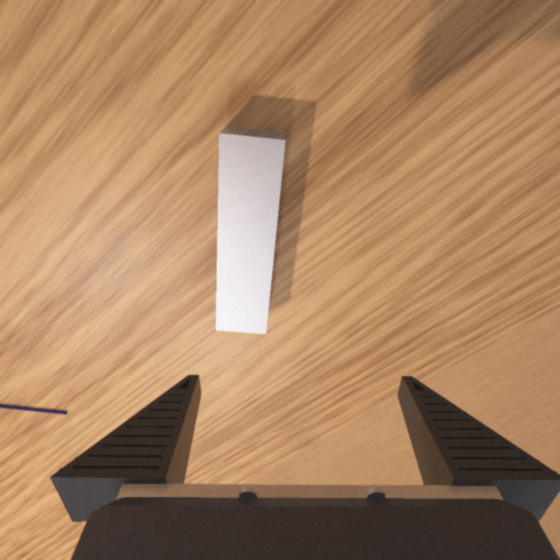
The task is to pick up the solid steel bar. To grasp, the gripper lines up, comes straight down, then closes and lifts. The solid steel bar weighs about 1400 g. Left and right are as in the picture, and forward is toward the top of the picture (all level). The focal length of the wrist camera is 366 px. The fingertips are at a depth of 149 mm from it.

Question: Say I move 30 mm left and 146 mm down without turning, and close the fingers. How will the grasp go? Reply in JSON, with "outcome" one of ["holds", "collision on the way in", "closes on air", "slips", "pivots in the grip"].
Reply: {"outcome": "holds"}

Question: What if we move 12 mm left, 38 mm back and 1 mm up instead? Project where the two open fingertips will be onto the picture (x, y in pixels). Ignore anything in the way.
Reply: [183, 446] and [361, 448]

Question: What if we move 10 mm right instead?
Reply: [225, 384] and [424, 385]

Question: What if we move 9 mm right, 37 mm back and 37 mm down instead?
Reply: [237, 381] and [385, 382]

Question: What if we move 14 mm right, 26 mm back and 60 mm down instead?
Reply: [249, 340] and [387, 341]

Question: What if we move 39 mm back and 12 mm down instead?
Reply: [213, 424] and [379, 425]

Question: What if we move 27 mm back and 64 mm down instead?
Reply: [225, 336] and [361, 337]

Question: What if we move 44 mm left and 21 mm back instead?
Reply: [103, 418] and [290, 420]

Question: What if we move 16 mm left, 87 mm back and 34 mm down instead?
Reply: [200, 446] and [333, 447]
